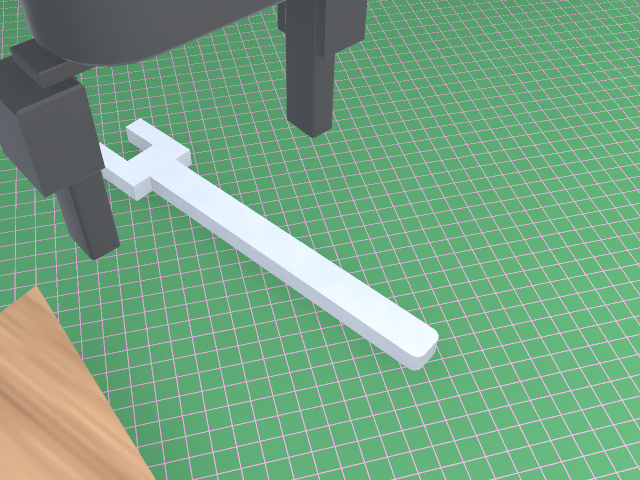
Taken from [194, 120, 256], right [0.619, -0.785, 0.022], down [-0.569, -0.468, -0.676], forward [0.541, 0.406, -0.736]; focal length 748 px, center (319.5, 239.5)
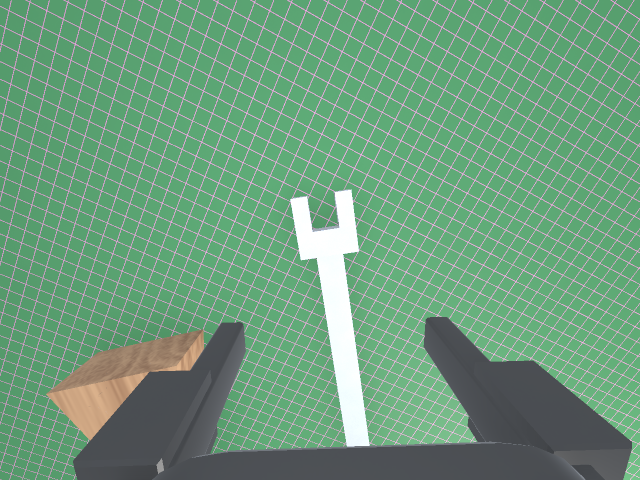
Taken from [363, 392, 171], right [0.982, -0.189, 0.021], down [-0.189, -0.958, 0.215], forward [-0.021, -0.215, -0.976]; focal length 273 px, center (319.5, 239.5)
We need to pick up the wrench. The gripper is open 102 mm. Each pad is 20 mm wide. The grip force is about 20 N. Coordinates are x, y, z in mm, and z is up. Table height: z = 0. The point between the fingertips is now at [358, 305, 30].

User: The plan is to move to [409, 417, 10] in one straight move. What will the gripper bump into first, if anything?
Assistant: Nothing
